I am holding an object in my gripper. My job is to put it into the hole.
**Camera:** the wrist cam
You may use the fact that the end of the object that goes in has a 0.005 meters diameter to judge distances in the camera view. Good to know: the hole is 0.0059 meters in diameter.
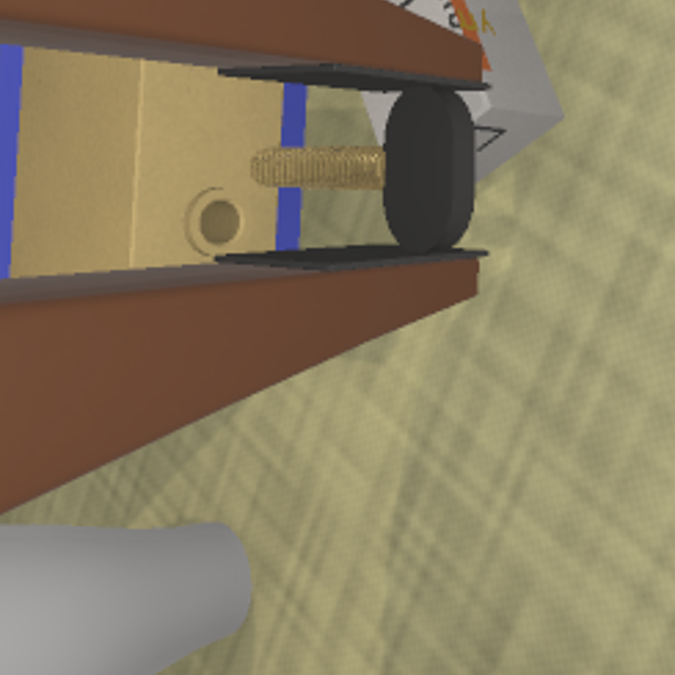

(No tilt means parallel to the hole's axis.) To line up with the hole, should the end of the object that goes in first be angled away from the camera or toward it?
toward

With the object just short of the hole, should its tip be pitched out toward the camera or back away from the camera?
Out toward the camera

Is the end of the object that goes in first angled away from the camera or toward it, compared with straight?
away

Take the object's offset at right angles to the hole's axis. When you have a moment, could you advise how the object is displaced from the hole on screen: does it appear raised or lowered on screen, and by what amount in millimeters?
Raised, 7.4 mm

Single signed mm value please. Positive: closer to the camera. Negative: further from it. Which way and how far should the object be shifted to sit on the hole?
-4.6
